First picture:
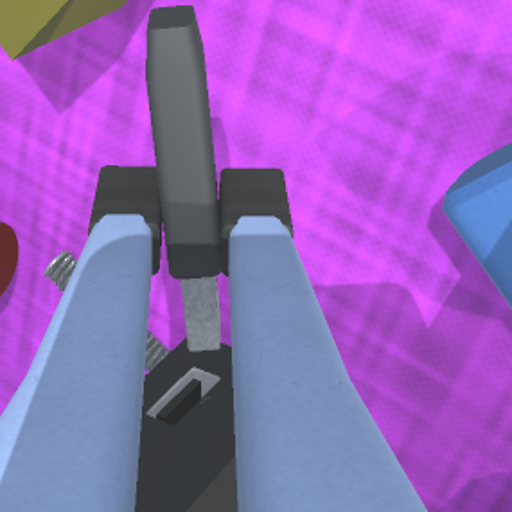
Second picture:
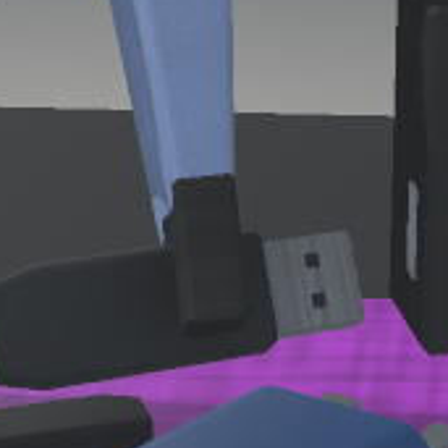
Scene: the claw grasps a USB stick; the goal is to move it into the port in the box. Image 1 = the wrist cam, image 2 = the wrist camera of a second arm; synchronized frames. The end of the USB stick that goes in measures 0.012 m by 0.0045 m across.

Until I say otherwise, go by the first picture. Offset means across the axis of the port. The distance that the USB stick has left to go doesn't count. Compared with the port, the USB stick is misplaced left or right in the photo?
Right
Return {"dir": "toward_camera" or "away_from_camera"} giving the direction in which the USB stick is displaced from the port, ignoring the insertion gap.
{"dir": "away_from_camera"}
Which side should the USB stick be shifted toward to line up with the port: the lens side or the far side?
the lens side
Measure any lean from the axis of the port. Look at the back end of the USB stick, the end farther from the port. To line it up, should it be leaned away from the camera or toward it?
Toward it
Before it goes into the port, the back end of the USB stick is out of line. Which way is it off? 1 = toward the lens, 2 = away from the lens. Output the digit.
2
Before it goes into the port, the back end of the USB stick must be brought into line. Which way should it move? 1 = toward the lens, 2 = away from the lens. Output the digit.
1
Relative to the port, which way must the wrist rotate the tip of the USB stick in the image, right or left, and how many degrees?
Left, 5 degrees
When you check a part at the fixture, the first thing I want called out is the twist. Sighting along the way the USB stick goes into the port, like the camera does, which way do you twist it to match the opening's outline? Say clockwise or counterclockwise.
clockwise
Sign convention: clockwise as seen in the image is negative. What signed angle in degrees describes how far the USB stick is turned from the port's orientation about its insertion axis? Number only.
33
